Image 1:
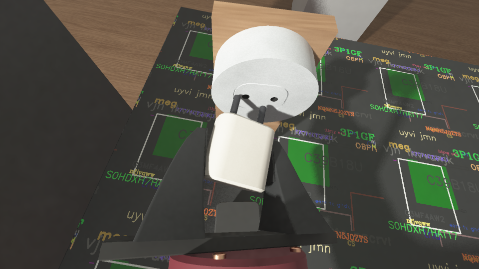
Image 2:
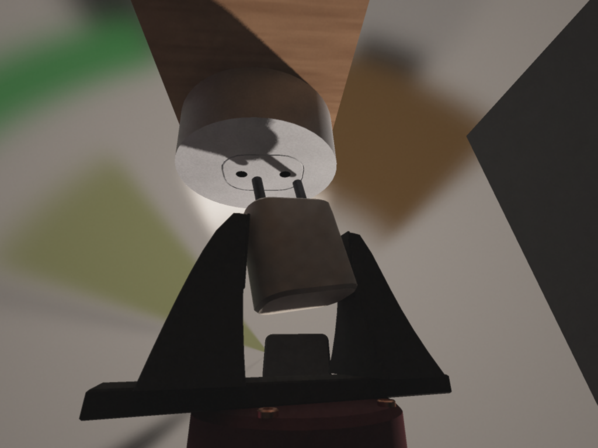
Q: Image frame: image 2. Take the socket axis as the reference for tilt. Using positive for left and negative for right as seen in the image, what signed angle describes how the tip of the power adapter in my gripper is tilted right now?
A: 10°

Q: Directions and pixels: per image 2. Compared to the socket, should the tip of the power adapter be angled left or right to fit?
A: Right.

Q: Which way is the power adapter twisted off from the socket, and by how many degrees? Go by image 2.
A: Clockwise, 18°

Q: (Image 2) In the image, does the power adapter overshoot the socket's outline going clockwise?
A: Yes.

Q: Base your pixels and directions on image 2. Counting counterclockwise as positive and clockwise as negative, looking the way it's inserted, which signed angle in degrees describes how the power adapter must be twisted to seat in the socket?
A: 18°

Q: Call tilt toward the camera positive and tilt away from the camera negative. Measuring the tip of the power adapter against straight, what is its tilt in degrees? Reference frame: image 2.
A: -6°

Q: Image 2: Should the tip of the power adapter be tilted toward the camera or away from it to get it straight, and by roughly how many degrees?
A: Toward the camera, 6°

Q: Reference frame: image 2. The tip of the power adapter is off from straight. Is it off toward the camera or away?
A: away

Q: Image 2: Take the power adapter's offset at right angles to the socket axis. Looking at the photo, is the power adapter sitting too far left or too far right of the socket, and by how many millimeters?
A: Too far right, 6.0 mm

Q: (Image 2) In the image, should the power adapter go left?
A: Yes

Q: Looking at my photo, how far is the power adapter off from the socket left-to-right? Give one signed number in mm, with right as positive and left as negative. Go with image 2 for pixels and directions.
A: +6.0 mm
